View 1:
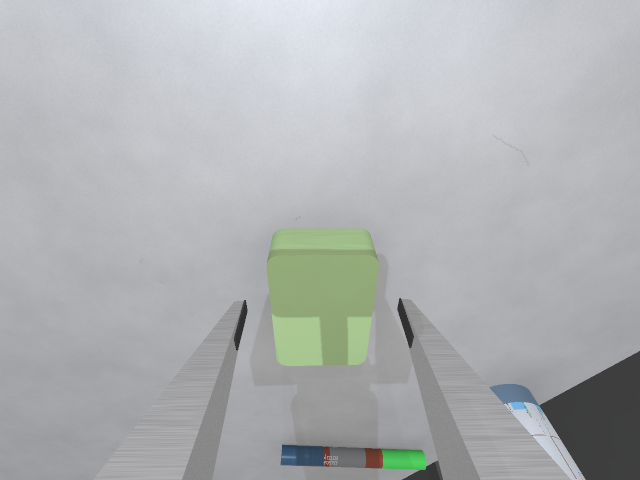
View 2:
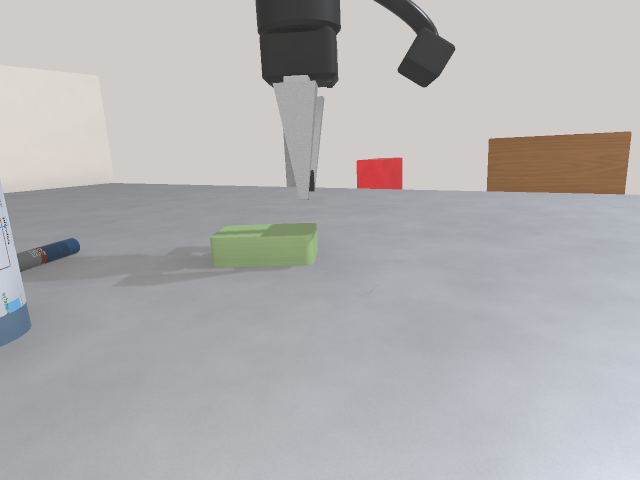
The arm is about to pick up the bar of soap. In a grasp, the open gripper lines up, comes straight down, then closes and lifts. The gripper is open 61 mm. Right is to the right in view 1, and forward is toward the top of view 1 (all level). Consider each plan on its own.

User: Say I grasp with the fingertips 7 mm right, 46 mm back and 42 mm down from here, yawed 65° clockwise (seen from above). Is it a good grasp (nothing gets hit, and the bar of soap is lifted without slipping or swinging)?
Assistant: No

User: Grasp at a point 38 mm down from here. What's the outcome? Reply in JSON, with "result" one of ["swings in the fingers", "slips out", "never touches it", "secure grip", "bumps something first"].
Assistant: {"result": "secure grip"}

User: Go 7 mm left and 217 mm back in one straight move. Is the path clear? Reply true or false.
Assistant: true

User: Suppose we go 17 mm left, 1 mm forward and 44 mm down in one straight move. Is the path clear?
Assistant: No.

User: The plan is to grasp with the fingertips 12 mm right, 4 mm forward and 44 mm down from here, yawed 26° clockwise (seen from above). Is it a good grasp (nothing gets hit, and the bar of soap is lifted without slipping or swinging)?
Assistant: No.

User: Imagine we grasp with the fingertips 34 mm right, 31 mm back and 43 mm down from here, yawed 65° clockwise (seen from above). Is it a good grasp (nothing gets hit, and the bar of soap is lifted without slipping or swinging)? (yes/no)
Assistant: no

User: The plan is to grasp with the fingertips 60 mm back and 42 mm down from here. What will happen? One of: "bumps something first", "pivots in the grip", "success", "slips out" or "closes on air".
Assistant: success
